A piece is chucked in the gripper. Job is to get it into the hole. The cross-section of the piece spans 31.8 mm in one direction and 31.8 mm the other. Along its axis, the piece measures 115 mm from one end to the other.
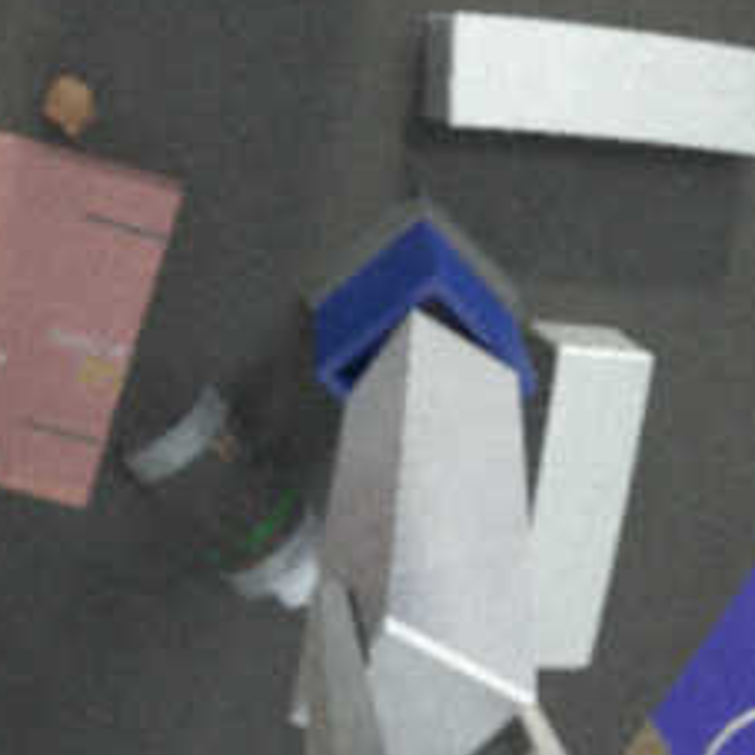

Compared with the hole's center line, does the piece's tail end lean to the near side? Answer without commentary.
no
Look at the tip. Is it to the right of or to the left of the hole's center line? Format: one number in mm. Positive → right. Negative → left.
1.0
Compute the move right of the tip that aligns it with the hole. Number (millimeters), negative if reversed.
-1.0
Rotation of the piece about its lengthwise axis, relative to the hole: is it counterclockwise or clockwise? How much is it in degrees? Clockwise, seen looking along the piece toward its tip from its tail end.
16 degrees counterclockwise
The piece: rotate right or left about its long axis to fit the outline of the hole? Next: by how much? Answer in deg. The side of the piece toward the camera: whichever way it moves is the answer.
16 degrees right
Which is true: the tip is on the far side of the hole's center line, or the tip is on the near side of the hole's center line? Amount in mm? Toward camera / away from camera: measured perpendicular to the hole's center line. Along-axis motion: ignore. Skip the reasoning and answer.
0.6 mm to the near side
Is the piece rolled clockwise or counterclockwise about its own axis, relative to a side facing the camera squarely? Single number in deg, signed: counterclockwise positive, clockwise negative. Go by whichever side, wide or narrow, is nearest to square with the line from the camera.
-32
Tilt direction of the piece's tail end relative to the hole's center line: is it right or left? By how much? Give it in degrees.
6 degrees left
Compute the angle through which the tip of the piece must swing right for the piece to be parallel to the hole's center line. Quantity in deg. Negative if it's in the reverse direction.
-6
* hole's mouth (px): (427, 380)
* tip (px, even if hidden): (431, 384)
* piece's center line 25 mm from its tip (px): (428, 435)
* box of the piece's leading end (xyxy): [353, 313, 510, 449]
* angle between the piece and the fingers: 20 degrees
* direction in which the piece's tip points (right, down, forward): [0.19, -0.66, 0.73]
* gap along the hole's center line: 3.6 mm
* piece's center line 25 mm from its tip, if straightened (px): (438, 430)
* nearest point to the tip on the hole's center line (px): (427, 386)
